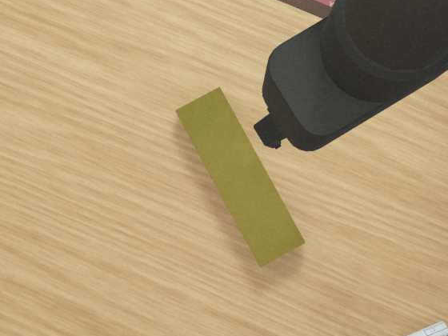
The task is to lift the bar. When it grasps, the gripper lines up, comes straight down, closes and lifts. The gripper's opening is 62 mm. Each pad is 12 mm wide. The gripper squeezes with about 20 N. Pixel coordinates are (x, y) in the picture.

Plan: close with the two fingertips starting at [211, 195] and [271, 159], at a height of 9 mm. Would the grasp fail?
No
